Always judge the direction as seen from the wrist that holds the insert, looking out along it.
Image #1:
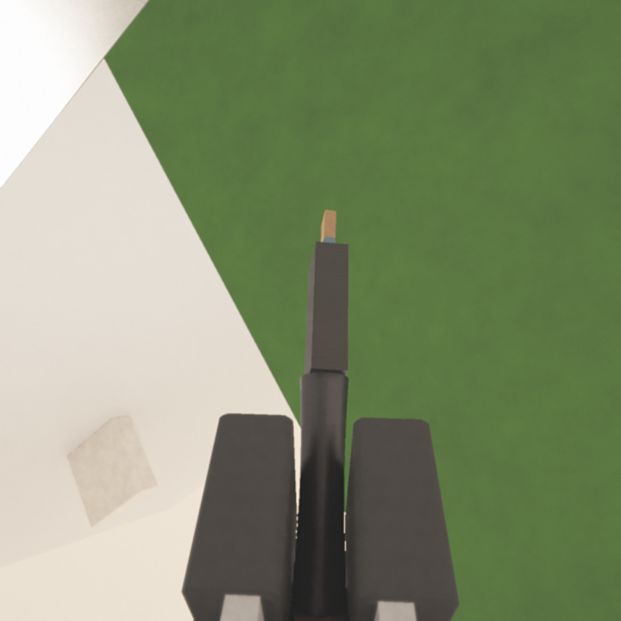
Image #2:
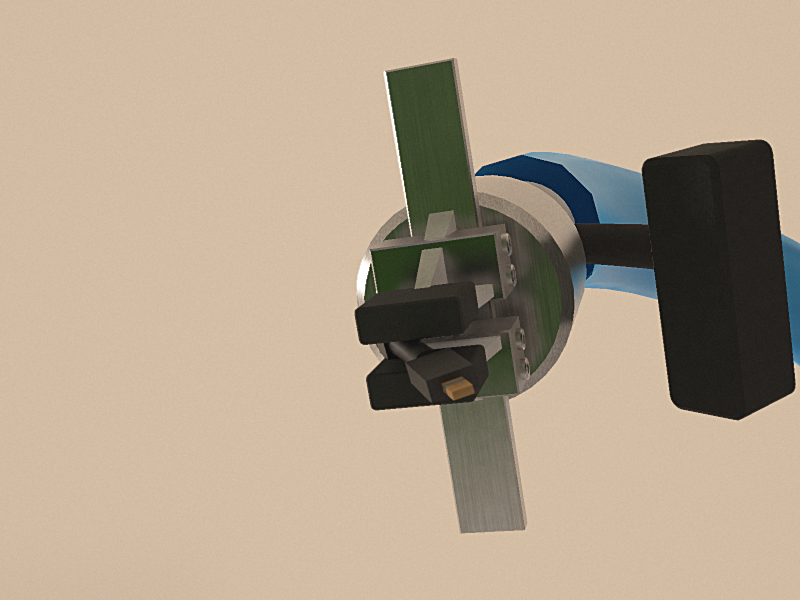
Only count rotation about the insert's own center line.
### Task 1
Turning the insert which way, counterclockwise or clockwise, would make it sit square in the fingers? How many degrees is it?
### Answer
counterclockwise, 7 degrees
